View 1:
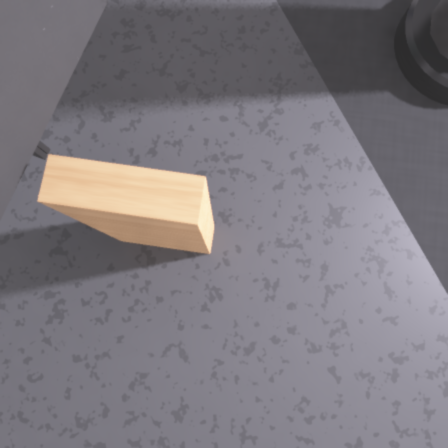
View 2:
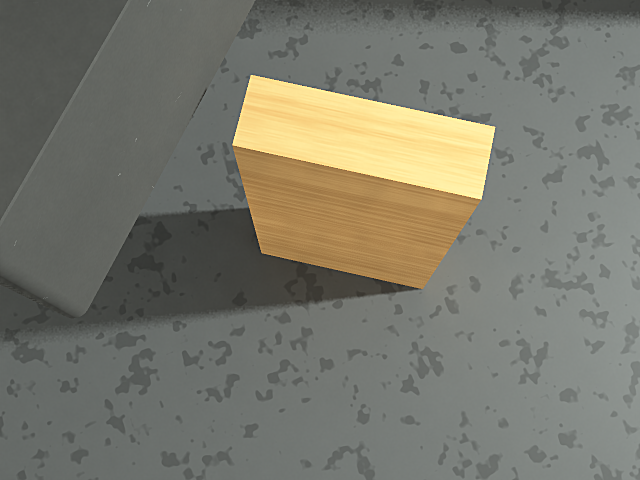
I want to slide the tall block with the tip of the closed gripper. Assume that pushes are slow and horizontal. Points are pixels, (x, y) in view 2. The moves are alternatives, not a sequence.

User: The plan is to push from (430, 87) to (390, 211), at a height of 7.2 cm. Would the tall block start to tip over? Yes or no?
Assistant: Yes

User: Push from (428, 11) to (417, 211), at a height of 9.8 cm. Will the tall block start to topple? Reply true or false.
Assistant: true
